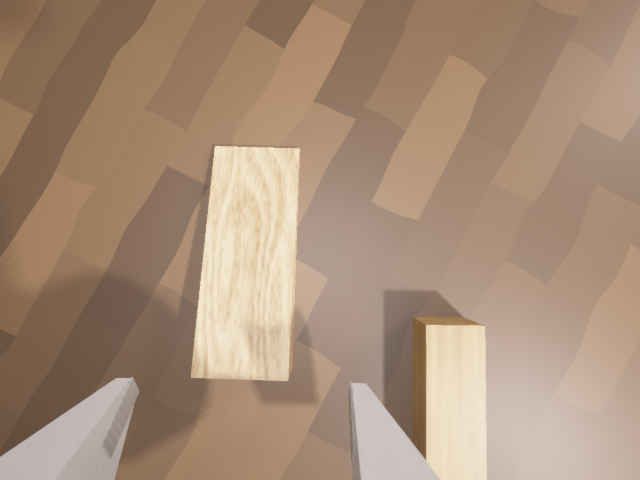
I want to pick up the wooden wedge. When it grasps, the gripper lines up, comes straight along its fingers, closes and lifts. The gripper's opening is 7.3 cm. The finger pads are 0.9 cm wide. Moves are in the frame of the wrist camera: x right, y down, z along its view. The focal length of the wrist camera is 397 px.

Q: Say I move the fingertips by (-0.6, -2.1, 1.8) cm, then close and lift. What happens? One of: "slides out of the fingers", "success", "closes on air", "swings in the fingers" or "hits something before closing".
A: success
